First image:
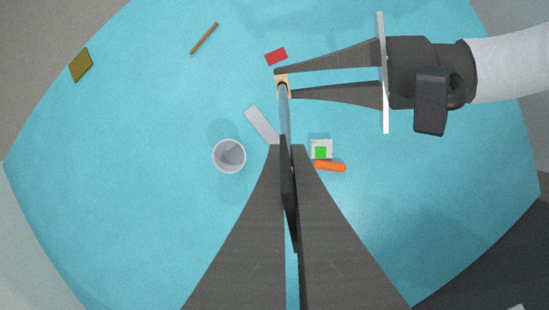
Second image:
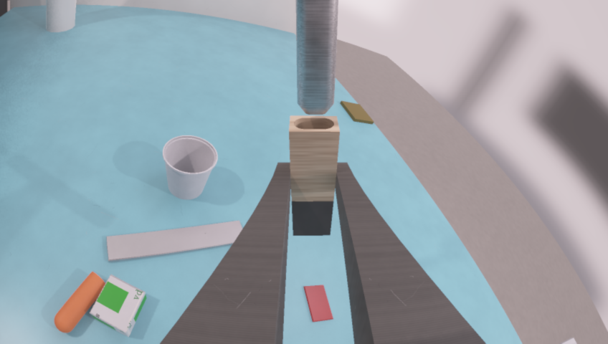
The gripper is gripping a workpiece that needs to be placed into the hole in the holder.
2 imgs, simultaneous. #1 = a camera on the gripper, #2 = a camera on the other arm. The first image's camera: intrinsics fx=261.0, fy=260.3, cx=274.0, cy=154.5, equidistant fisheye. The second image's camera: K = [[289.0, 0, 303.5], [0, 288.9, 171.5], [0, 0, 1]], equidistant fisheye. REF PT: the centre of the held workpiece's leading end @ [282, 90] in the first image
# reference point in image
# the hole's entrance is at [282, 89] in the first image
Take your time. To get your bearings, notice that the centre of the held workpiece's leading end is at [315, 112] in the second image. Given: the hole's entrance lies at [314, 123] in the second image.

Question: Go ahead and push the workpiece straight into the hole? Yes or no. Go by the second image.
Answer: Yes. It's lined up and straight, so push it straight in.
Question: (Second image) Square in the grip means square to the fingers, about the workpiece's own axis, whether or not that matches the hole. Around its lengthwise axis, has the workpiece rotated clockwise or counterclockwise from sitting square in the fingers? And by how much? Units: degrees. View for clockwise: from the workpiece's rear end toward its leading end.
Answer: 10° counterclockwise
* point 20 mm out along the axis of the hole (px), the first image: [283, 95]
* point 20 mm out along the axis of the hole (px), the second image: [314, 74]
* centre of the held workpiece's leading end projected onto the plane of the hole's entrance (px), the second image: [315, 123]
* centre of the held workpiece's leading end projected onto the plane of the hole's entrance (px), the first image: [282, 88]
